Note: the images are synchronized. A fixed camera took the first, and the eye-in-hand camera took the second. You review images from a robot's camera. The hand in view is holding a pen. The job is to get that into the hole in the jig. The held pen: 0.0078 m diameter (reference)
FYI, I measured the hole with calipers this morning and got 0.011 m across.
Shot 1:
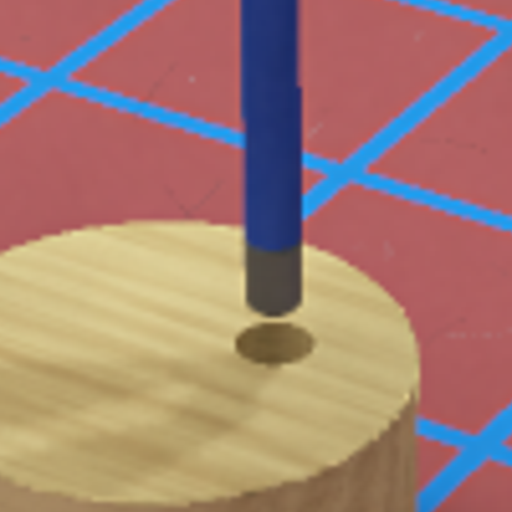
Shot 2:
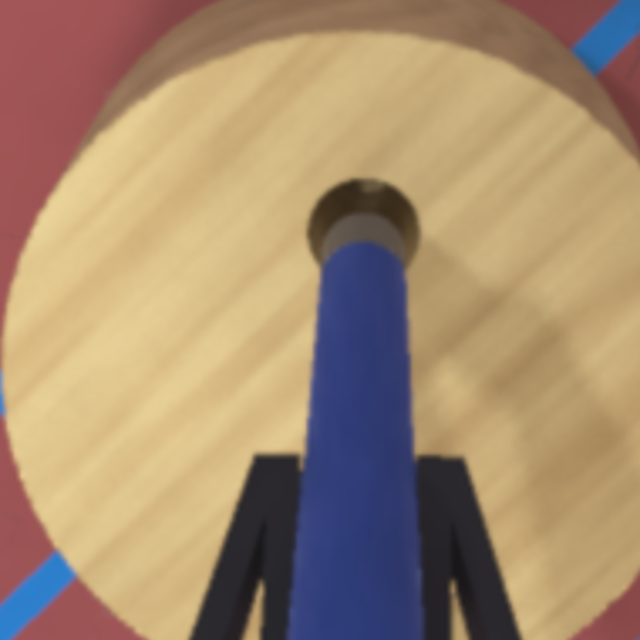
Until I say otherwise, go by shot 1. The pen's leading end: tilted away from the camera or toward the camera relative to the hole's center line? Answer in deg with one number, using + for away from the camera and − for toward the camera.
0
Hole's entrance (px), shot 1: (274, 343)
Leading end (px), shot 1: (273, 306)
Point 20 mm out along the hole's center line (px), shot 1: (273, 218)
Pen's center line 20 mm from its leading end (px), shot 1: (272, 179)
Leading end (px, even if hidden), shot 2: (363, 250)
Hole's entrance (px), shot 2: (363, 233)
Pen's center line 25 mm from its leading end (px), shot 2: (362, 330)
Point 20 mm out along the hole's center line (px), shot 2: (362, 291)
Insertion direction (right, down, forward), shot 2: [0.02, -0.34, 0.94]
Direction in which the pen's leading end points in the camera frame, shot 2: [0.02, -0.35, 0.94]
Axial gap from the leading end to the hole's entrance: 6.0 mm
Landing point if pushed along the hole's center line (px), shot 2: (364, 234)
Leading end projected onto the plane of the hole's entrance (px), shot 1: (274, 343)
